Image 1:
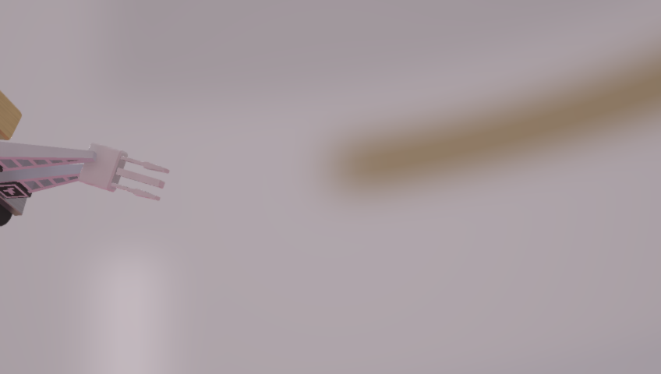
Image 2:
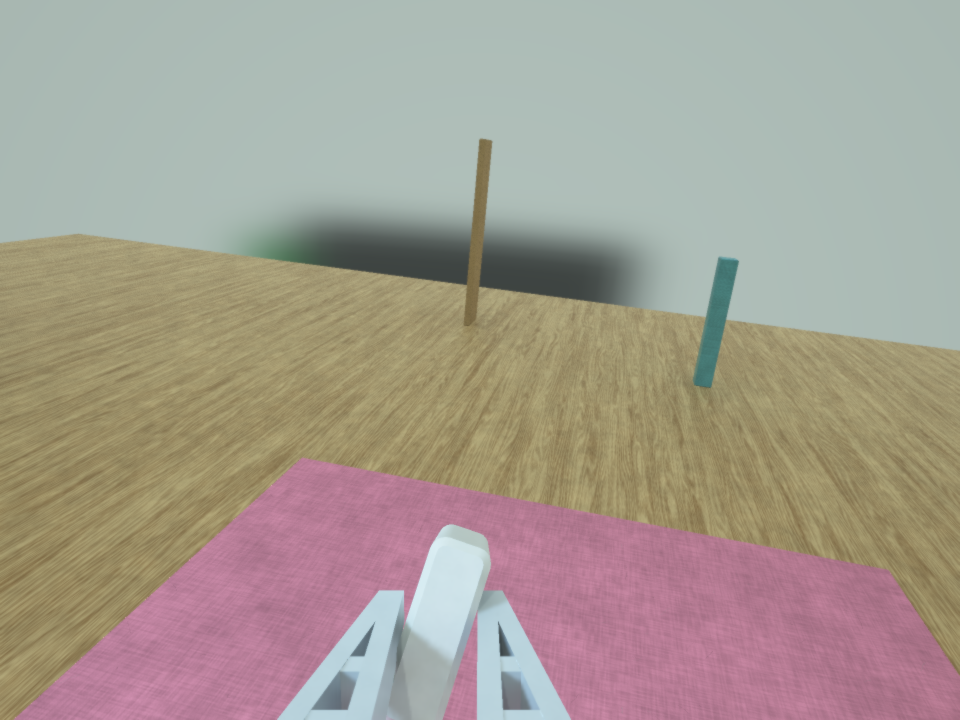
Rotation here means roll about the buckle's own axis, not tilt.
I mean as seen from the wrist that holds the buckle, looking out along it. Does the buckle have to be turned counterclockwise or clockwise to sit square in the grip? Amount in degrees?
Counterclockwise, 18.4 deg
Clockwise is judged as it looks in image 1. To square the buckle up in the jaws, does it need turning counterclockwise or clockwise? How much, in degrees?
Clockwise, 18.4 deg
